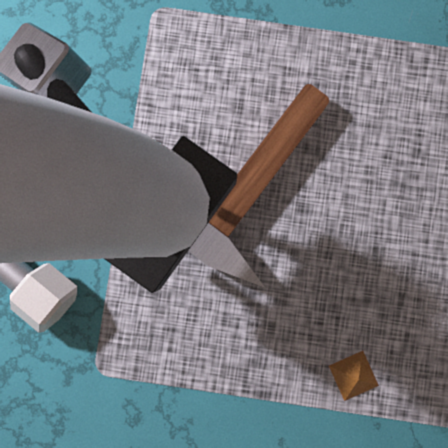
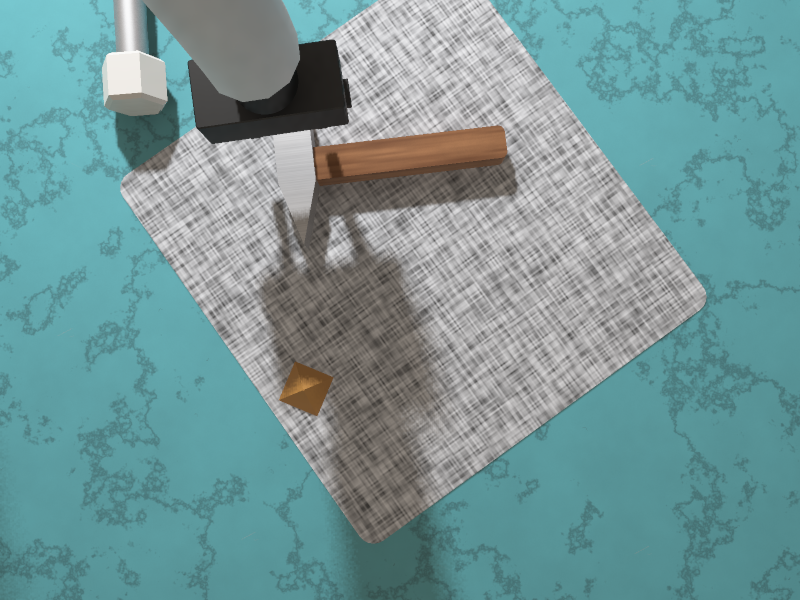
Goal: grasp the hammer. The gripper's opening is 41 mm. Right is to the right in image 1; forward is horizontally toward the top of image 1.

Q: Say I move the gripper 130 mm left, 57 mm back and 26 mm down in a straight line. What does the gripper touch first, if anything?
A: The dumbbell
